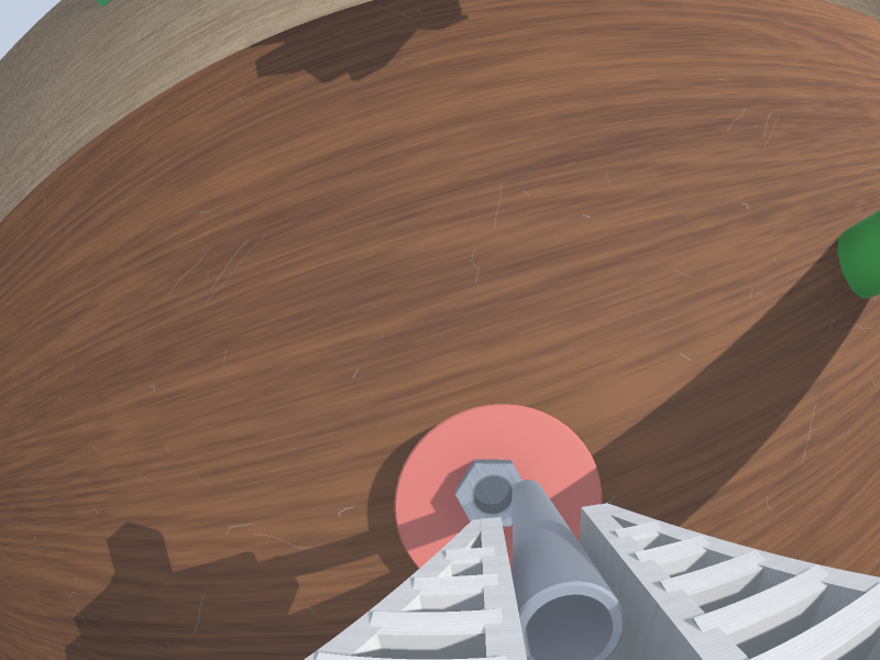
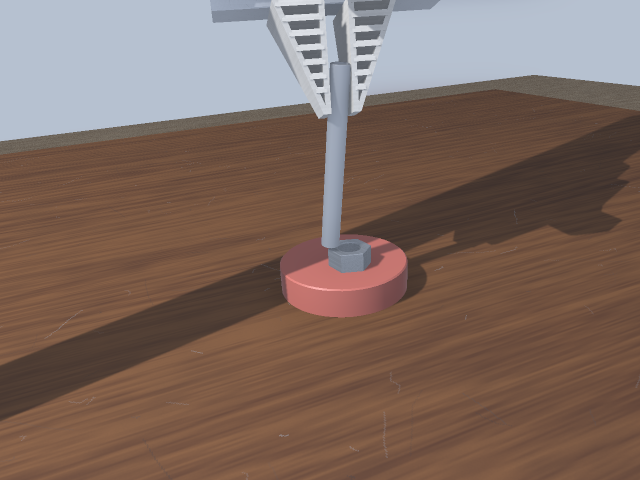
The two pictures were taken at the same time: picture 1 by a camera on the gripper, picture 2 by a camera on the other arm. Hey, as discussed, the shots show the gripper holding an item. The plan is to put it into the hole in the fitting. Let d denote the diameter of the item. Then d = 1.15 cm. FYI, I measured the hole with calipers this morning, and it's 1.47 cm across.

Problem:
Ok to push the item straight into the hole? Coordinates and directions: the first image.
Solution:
No. Swing the item's tail end 5° to the right and 5° toward the bottom of the picture, pivoting on its tip. Shift the item 12 mm to the left. Then push it straight in.
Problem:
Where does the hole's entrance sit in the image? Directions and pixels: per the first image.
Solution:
(493, 495)
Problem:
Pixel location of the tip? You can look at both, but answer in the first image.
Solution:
(527, 495)
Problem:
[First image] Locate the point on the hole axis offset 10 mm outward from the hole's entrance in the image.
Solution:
(494, 501)
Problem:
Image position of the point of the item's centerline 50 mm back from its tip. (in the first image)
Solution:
(535, 521)
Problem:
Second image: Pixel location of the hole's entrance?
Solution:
(349, 246)
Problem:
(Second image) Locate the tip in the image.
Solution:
(330, 243)
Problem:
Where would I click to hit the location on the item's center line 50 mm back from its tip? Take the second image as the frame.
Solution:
(334, 170)
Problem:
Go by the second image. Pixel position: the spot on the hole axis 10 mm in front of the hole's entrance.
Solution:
(348, 232)
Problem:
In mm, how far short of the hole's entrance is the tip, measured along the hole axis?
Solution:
4 mm
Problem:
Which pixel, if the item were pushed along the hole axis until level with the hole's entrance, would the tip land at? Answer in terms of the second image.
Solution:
(330, 249)
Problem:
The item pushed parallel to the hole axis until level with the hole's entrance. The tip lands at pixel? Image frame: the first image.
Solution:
(526, 493)
